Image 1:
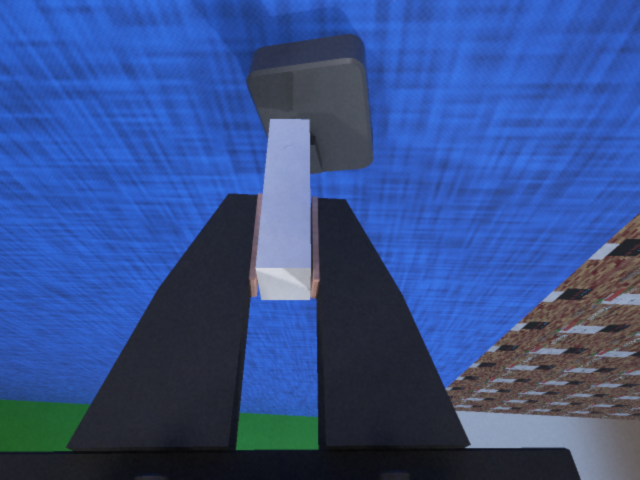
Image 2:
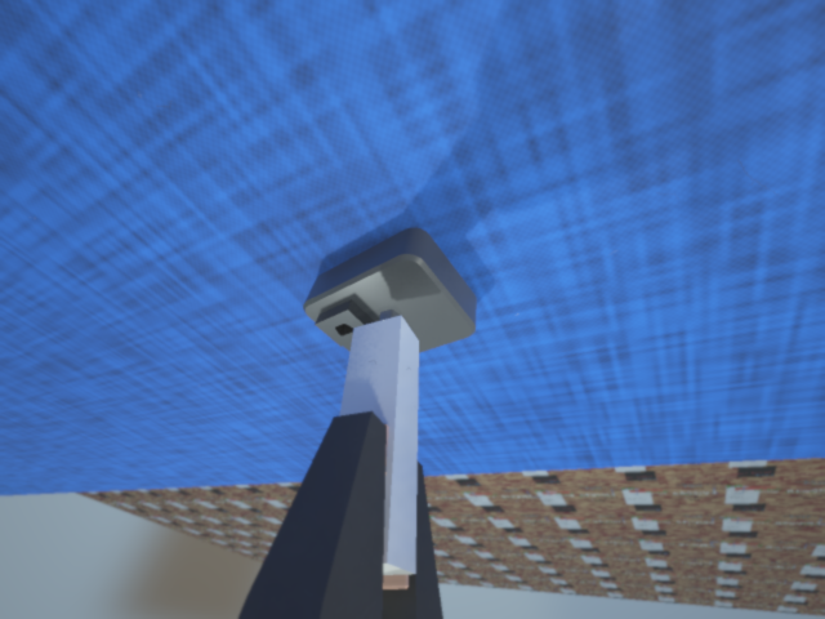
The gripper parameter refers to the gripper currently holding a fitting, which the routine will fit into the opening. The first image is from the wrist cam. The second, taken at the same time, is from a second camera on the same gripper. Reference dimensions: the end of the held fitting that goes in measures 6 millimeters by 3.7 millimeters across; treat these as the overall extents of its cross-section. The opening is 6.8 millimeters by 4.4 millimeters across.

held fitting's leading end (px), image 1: (291, 124)
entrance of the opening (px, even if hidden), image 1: (302, 161)
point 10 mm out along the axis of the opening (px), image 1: (299, 181)
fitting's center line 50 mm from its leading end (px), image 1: (286, 241)
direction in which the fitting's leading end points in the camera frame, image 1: [-0.02, -0.79, 0.61]
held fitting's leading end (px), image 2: (388, 314)
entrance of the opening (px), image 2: (344, 329)
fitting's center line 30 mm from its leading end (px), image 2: (380, 406)
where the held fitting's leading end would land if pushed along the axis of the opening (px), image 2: (389, 312)
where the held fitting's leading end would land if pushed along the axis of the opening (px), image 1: (291, 122)

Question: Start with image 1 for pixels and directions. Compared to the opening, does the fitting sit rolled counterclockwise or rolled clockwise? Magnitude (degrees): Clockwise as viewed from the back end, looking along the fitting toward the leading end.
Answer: clockwise, 12°

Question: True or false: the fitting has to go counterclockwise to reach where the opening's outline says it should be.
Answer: True.

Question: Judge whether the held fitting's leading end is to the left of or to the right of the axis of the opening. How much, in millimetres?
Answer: left, 6 mm

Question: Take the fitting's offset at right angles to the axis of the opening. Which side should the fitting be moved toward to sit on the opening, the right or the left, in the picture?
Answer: right

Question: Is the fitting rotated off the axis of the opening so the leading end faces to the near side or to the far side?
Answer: far side

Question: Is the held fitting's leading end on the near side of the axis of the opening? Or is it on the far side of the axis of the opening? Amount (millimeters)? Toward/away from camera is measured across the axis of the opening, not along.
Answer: near side, 18 mm

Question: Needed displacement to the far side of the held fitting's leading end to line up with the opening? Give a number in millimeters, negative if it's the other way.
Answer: 18

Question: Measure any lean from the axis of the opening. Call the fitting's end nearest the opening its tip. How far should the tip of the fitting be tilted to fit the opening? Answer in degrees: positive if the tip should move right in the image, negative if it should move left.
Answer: +4°
